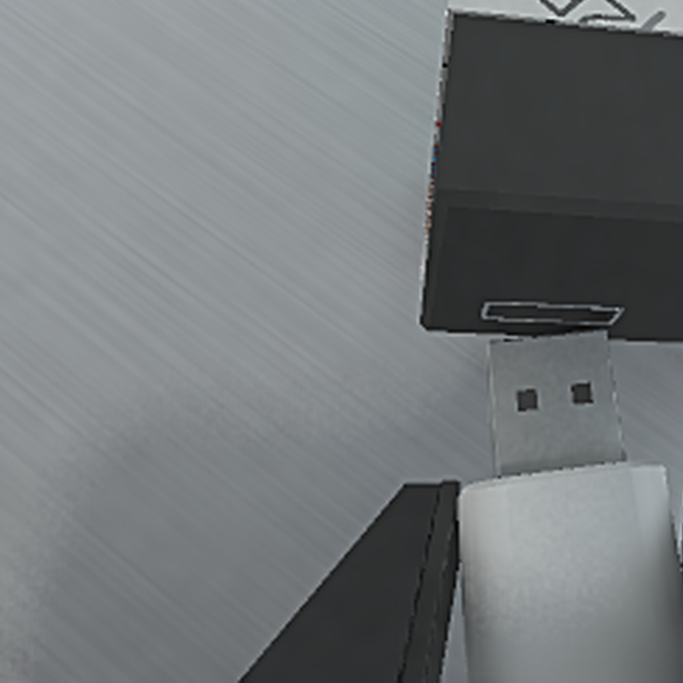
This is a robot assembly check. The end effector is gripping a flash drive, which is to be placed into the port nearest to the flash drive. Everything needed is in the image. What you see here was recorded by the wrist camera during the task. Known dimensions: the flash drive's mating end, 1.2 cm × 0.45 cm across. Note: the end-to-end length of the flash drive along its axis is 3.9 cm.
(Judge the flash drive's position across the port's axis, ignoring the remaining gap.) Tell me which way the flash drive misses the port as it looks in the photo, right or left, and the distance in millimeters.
Left, 0.6 millimeters

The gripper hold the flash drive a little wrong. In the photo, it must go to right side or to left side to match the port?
Right side

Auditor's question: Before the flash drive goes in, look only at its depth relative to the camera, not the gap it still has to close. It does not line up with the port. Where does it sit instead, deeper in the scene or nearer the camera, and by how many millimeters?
Deeper in the scene, 4.6 mm

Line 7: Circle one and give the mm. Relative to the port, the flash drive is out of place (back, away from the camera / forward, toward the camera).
Back, away from the camera, 4.6 mm

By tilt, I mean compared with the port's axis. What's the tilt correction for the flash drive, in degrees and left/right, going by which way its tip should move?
7° right

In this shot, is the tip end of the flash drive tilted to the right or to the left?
It's tilted to the left.
